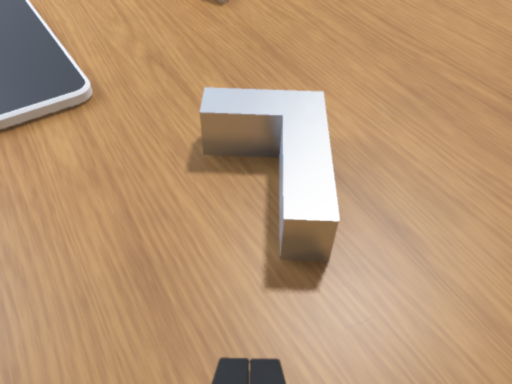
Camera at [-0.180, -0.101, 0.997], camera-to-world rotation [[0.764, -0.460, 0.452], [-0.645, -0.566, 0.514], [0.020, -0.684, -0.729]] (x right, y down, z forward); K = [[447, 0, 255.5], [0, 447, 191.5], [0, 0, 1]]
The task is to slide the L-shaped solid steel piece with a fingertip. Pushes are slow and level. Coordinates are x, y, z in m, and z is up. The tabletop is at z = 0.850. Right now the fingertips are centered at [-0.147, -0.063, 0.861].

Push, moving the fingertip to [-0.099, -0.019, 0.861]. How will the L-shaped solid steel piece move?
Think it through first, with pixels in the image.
The push goes from [249, 381] to [272, 215].
In the image, it goes mostly up.
The center of mass is at [282, 152].
The push's line passes through the center of mass.
Pushing up, through the center of mass, slides it with almost no turn.
Answer: It slides along with almost no turn.

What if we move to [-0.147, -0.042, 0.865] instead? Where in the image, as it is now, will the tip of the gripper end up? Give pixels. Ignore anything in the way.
[207, 326]
